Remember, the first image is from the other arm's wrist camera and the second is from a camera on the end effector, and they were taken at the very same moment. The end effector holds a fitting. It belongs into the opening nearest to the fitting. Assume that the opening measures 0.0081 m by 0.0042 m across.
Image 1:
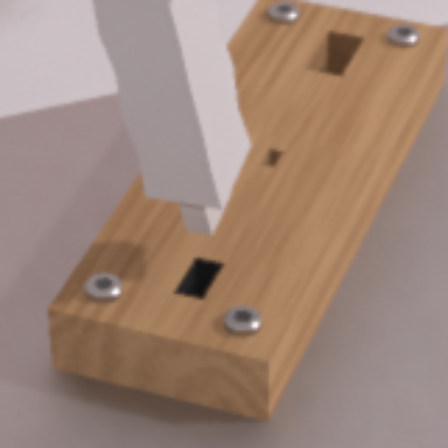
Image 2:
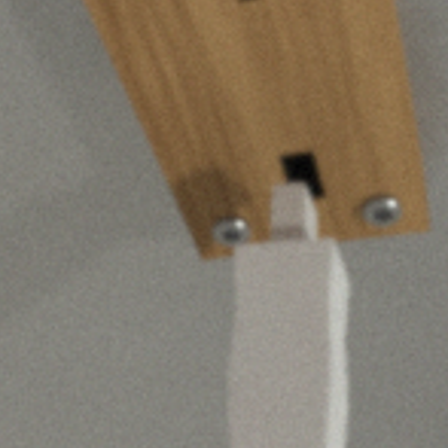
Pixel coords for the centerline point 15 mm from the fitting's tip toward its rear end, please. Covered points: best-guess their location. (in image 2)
[292, 320]

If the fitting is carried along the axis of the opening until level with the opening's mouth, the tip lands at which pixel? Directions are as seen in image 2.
[295, 153]

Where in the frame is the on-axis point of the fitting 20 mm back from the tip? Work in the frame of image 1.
[182, 108]

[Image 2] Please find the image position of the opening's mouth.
[302, 176]

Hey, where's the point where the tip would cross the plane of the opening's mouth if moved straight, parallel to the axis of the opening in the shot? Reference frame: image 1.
[210, 260]

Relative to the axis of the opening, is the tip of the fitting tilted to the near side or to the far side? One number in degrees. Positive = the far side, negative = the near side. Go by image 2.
-14.6

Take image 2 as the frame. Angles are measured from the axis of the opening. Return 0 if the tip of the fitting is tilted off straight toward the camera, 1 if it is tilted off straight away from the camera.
0

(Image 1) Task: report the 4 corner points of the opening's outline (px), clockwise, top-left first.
[195, 256], [225, 263], [203, 300], [173, 293]

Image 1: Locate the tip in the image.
[209, 213]

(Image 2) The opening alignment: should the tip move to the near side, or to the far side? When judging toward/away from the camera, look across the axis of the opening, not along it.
Far side

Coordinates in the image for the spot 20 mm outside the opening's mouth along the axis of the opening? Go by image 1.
[196, 154]

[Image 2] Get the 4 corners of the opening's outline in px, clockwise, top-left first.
[278, 155], [313, 150], [326, 197], [292, 202]

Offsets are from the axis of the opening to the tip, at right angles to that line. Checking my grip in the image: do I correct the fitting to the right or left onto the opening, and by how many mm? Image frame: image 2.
Right, 0.8 mm

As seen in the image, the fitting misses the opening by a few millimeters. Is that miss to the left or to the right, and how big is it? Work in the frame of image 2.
To the left, 0.8 mm

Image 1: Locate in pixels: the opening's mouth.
[199, 278]

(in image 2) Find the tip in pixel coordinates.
[295, 199]

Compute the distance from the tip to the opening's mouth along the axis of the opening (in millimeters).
7.8 mm

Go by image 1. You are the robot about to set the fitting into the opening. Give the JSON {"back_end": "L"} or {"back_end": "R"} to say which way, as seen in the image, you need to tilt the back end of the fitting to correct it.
{"back_end": "R"}

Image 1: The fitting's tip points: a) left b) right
b
